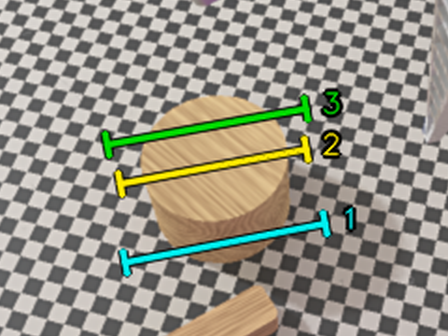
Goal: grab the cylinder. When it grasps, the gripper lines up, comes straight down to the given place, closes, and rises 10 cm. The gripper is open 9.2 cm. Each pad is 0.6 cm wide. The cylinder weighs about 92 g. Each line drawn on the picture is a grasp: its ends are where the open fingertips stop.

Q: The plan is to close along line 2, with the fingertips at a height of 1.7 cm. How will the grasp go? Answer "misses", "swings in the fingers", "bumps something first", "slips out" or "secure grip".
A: secure grip
